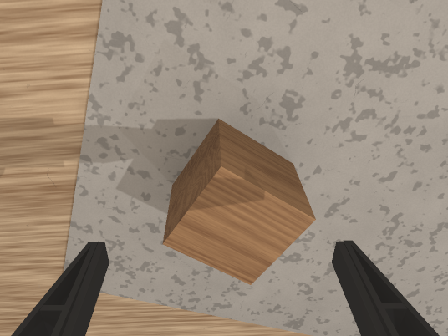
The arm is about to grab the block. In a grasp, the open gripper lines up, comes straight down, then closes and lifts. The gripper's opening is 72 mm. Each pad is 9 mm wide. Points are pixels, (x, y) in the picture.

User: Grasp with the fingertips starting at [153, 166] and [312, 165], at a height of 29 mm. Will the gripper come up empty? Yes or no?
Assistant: Yes
